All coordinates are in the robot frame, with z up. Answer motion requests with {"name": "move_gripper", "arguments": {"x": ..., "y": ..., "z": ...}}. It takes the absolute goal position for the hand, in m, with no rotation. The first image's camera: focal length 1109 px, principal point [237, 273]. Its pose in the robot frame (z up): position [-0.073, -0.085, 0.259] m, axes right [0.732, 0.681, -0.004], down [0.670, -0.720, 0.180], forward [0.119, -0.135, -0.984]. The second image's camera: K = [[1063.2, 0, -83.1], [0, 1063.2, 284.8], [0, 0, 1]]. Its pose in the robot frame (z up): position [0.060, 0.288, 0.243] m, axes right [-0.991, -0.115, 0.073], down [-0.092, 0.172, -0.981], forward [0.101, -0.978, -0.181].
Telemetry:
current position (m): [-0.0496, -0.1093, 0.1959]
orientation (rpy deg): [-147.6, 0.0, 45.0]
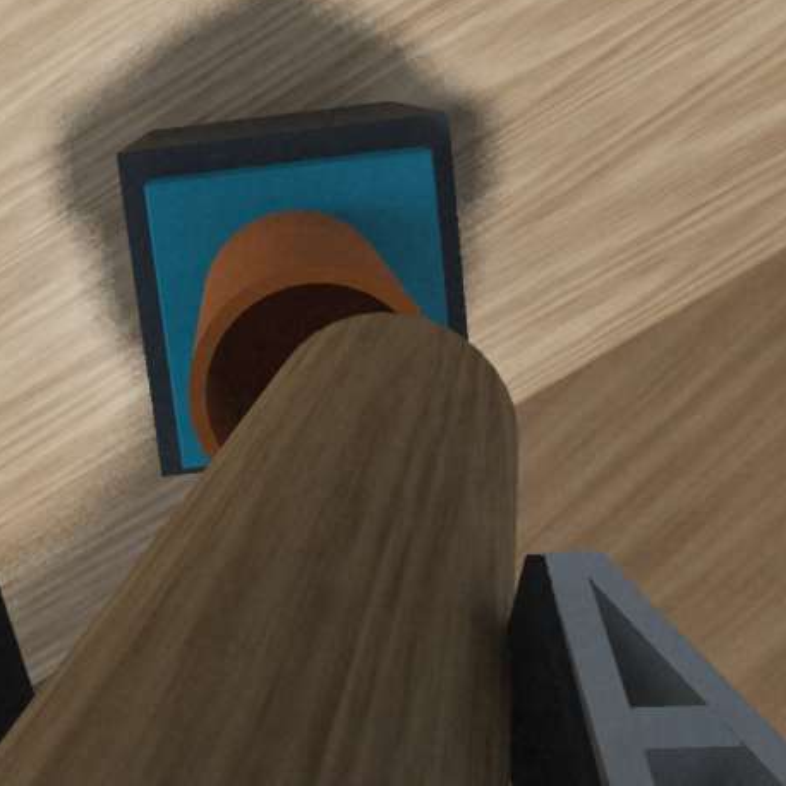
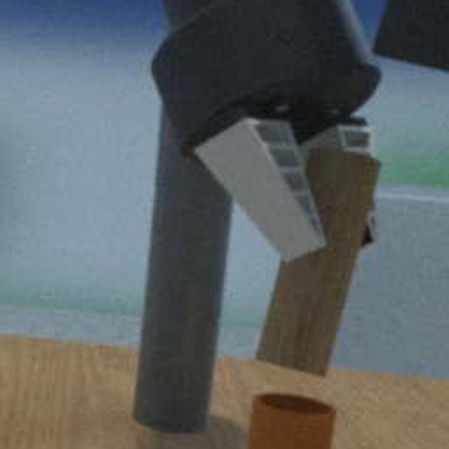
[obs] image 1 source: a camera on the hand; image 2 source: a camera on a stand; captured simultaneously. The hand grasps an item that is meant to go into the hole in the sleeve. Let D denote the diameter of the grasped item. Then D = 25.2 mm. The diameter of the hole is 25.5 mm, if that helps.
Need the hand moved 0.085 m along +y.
{"name": "move_gripper", "arguments": {"x": -0.0496, "y": -0.0243, "z": 0.1959}}
